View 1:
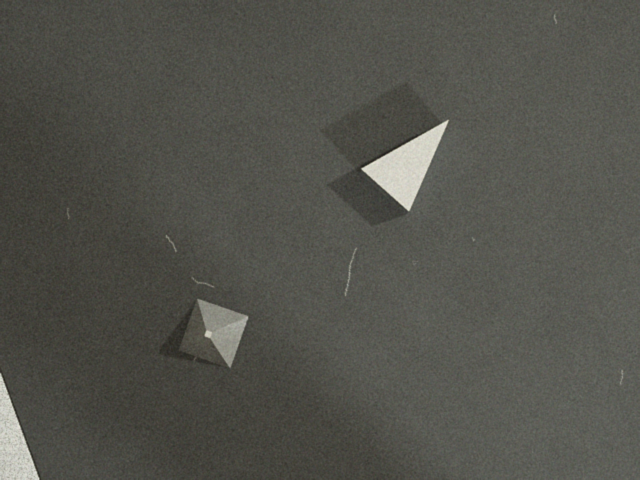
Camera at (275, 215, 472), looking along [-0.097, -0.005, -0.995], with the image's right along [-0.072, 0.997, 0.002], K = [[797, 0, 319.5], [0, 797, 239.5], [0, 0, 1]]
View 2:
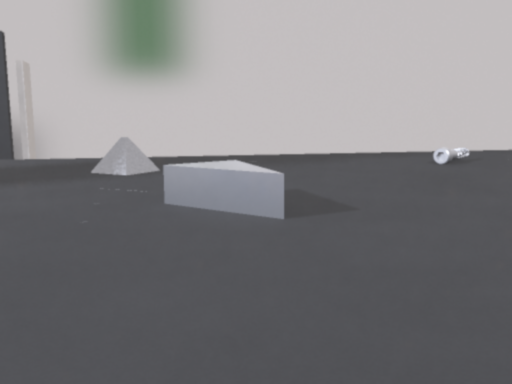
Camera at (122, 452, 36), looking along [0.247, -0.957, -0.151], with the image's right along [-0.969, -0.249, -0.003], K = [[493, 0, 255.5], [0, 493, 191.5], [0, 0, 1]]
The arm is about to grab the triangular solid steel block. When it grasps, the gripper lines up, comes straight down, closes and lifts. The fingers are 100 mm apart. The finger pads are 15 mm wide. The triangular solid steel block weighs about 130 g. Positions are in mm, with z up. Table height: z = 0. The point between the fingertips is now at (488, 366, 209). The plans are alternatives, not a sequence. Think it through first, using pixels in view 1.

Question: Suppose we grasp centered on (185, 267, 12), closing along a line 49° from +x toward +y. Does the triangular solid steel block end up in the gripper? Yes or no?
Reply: Open fingertips: (357, 109) and (478, 230)
Their height above the table: 12 mm
Way in: clear.
The fingers overlap it by 4 mm from their tips.
Width at the pads: 26 mm
Once gripped, the pads press on it about 20° from head-on.
Weight: about 130 g
Center of mass: (405, 169), 4 mm horizontally from the middle of where it's gripped
The pads can hold that.
Answer: Yes

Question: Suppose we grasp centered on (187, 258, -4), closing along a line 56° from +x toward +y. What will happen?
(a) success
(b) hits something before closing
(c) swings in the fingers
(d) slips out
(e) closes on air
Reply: Open fingertips: (334, 127) and (465, 227)
Their height above the table: -4 mm
Way in: a finger hits the table at (326, 134).
Answer: b

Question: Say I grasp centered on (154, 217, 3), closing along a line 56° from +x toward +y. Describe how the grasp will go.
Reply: Open fingertips: (270, 66) and (402, 166)
Their height above the table: 3 mm
Way in: a finger hits the triangular solid steel block at (413, 153).
Answer: A finger hits the triangular solid steel block on the way in.

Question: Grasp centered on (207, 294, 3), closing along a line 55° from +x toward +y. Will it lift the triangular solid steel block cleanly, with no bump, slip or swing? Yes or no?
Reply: Open fingertips: (393, 159) and (525, 266)
Their height above the table: 3 mm
Way in: a finger hits the triangular solid steel block at (385, 163).
Answer: No

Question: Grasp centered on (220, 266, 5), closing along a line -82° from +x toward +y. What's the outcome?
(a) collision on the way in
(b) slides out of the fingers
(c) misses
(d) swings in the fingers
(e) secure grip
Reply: Open fingertips: (326, 234) and (495, 224)
Their height above the table: 5 mm
Way in: clear.
Between the pads: nothing. They close 2 mm to the side of it.
Answer: c

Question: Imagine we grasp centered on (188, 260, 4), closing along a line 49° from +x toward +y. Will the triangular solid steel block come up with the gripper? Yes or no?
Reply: Open fingertips: (345, 117) and (464, 235)
Their height above the table: 4 mm
Way in: clear.
The fingers overlap it by 12 mm from their tips.
Width at the pads: 30 mm
Once gripped, the pads press on it about 20° from head-on.
Weight: about 130 g
Center of mass: (405, 169), 3 mm horizontally from the middle of where it's gripped
The pads can hold that.
Answer: Yes

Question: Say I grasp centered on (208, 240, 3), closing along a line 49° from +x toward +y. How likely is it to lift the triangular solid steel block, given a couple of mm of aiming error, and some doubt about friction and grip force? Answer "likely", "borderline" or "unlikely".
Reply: Open fingertips: (309, 148) and (428, 267)
Their height above the table: 3 mm
Way in: clear.
Between the pads: nothing. They close 3 mm to the side of it.
Answer: unlikely
